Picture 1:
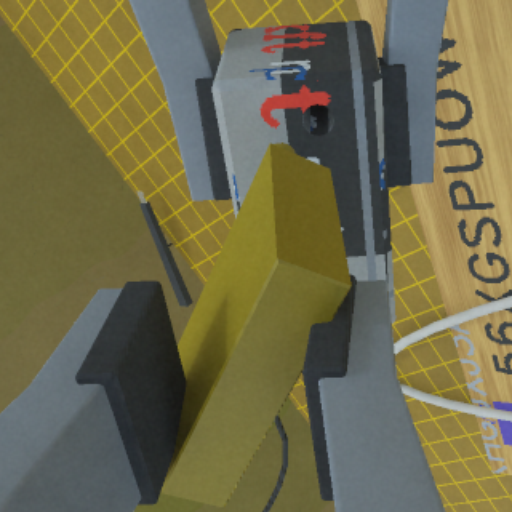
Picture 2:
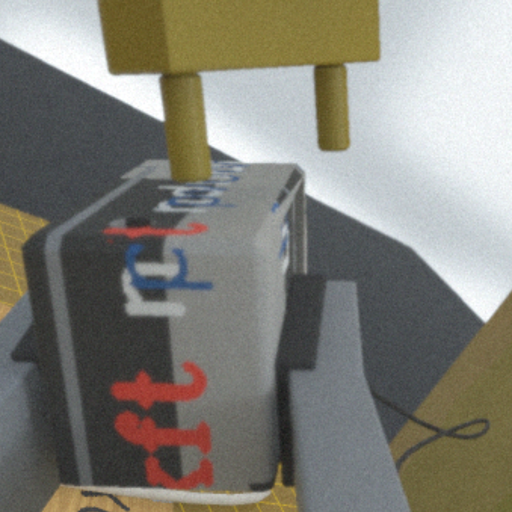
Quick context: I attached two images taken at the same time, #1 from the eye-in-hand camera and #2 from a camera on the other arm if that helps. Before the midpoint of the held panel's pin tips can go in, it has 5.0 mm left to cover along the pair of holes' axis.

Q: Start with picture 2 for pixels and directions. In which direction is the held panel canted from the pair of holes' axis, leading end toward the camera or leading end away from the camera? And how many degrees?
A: 3 degrees toward
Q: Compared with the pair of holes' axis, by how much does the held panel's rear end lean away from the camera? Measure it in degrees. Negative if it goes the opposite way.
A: 3
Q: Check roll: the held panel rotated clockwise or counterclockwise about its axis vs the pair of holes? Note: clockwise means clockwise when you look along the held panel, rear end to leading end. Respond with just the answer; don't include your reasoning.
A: clockwise
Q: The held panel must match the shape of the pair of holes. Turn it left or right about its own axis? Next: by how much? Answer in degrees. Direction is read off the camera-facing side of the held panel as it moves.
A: 31 degrees right
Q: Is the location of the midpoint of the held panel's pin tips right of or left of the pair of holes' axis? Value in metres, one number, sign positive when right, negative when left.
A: 0.017
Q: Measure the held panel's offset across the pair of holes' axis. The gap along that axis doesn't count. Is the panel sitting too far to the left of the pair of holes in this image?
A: No
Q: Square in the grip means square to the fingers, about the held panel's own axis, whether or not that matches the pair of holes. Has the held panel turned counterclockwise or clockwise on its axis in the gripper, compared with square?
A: clockwise
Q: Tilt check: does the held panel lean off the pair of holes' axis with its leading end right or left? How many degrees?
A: 3 degrees right
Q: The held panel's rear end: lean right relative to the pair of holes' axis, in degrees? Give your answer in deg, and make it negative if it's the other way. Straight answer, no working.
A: -3
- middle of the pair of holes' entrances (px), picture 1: (327, 204)
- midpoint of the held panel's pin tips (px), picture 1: (246, 229)
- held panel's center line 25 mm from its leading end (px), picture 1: (246, 298)
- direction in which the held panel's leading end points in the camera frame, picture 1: [-0.15, -0.64, 0.76]
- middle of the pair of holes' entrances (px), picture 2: (165, 195)
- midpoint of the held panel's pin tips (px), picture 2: (271, 163)
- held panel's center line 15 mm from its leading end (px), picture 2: (262, 63)
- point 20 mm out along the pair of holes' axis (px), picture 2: (154, 61)
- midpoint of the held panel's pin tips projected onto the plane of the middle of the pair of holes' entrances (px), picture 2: (272, 195)
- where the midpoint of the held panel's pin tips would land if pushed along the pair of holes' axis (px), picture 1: (247, 218)
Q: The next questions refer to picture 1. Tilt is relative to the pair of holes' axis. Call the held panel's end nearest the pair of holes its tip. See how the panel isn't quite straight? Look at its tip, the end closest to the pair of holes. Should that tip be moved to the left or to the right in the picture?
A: Right
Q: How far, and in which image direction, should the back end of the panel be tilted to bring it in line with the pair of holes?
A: 4° to the left
